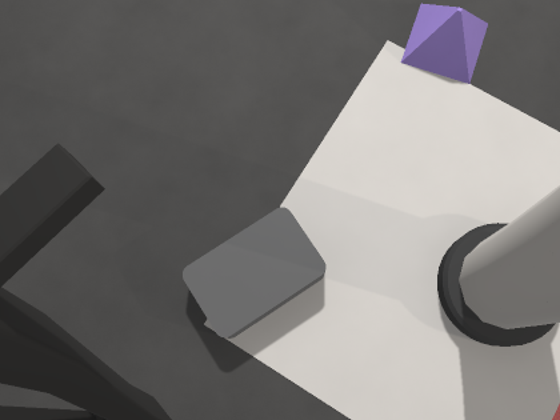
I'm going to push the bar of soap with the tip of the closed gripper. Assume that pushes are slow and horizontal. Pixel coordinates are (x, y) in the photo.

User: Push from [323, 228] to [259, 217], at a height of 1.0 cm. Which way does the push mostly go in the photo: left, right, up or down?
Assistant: left

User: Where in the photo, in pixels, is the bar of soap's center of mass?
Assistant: [255, 273]

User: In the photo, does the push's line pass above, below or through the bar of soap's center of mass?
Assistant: Above it

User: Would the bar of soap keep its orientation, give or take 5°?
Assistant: No.
